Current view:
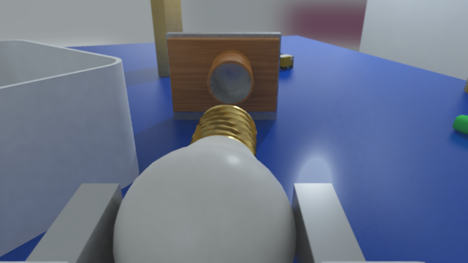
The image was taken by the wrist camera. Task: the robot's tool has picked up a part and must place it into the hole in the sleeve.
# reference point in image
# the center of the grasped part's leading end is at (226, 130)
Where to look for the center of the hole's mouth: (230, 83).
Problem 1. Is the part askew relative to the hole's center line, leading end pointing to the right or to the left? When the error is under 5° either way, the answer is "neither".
neither

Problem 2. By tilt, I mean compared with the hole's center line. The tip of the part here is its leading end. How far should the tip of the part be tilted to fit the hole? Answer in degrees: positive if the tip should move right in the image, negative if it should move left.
-3°

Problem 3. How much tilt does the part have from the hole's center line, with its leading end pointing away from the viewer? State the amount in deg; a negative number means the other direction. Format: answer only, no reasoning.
-6

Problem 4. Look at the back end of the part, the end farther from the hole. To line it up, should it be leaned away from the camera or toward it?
Toward it
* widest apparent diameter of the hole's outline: 41 px
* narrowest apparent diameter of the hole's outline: 40 px
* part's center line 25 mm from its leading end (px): (220, 165)
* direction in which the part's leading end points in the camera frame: [0.07, -0.50, 0.86]
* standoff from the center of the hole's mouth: 72 mm
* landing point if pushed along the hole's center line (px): (230, 83)
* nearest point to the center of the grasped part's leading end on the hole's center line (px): (226, 130)
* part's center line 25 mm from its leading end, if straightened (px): (224, 159)
